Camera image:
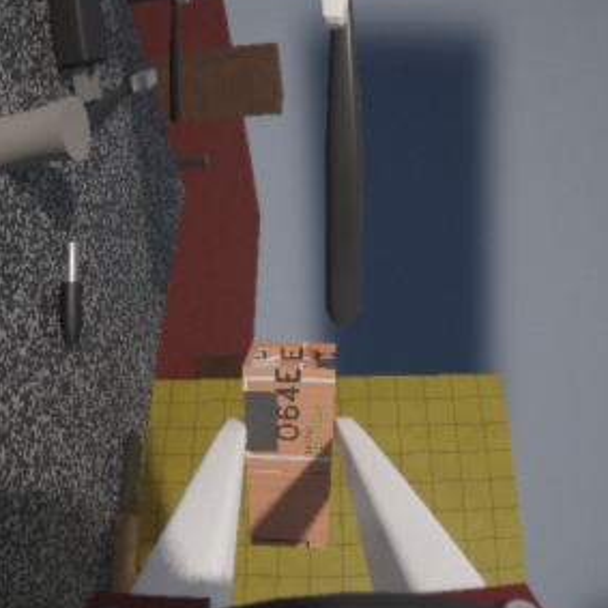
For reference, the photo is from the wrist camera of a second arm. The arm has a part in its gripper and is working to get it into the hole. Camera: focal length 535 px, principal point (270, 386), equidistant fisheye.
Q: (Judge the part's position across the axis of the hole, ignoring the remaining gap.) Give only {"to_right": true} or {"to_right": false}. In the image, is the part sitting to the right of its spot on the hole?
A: {"to_right": true}
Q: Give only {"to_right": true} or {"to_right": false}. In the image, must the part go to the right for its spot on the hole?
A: {"to_right": false}
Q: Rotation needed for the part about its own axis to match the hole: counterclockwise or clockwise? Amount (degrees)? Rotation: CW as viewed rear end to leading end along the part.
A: Unclear from this view: somewhere between 25 deg clockwise and 4 deg counterclockwise. I'd look again from closer, or from another side.
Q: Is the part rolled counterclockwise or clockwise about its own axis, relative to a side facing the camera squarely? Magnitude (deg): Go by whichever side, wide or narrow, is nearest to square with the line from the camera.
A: Can't tell exactly from this view: somewhere between 19 deg clockwise and 10 deg counterclockwise. I'd look again from closer, or from another side.
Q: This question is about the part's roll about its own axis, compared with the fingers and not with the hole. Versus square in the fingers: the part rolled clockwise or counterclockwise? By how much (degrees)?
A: Hard to tell from this view: probably between 16 deg clockwise and 13 deg counterclockwise. A closer look or another angle would help.
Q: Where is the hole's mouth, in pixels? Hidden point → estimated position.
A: (291, 354)
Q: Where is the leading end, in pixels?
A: (342, 322)
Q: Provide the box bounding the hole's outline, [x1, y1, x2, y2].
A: [262, 346, 321, 362]
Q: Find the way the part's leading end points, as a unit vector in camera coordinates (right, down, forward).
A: [0.02, 0.92, 0.39]
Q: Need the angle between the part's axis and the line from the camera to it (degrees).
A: 74 deg
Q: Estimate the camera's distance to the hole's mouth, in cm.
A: 16.8 cm
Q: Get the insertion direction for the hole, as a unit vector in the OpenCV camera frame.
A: [0.01, 0.92, 0.40]
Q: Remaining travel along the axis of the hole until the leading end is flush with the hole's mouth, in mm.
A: 11 mm
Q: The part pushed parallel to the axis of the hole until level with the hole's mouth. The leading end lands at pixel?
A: (341, 356)
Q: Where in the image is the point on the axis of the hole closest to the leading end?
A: (291, 320)
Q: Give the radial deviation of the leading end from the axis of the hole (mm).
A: 16 mm
